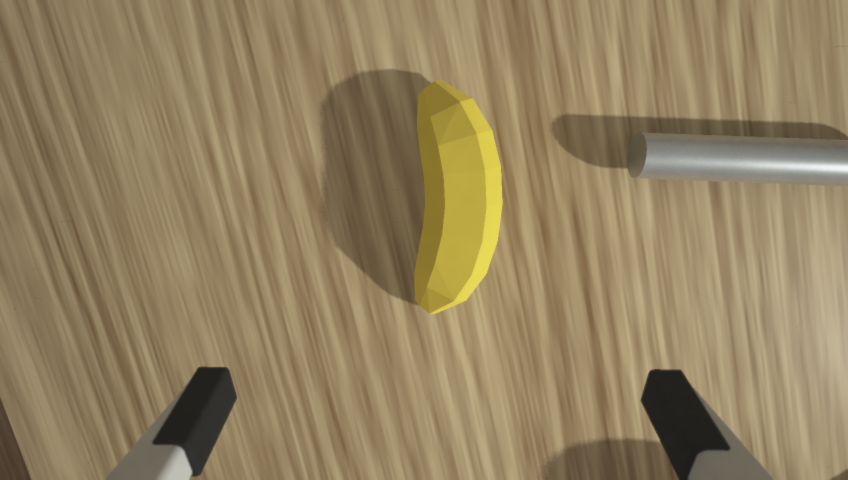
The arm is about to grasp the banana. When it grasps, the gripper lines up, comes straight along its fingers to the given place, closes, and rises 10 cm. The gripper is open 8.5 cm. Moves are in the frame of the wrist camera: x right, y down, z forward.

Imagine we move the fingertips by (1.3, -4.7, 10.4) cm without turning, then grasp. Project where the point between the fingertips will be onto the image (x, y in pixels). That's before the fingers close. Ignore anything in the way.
(460, 200)

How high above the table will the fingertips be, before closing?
1.2 cm

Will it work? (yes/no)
yes
